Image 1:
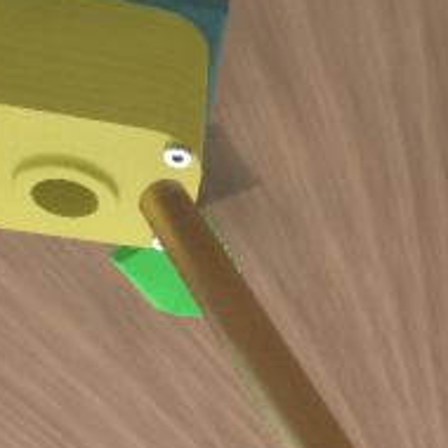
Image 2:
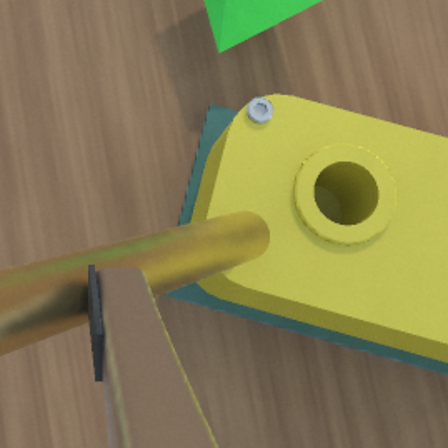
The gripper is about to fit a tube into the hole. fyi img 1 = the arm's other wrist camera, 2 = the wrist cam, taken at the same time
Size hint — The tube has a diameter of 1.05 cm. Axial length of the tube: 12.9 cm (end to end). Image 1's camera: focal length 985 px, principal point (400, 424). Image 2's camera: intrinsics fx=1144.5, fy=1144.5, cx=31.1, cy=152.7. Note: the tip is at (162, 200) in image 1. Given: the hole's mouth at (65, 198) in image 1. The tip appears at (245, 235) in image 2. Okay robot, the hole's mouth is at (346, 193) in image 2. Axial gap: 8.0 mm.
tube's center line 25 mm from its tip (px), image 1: (210, 276)
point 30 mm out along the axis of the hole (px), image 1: (49, 319)
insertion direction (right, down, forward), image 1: [-0.02, -0.92, 0.38]
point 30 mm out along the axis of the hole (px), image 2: (388, 166)
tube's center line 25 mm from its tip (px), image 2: (206, 247)
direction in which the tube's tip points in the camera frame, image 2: [0.46, -0.03, 0.89]
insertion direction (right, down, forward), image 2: [0.00, 0.20, 0.98]
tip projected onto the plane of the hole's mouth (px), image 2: (238, 240)
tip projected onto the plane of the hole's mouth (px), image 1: (165, 168)
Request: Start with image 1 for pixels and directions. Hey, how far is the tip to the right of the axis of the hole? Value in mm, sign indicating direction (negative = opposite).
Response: 19.8
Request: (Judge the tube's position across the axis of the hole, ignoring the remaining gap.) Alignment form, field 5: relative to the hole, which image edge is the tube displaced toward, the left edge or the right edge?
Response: Right edge
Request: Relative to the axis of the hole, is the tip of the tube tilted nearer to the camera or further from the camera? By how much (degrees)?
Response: 21° further
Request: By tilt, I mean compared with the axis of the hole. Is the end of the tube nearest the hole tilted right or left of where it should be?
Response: left
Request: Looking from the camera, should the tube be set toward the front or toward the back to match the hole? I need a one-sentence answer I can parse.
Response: It should be set toward the back.
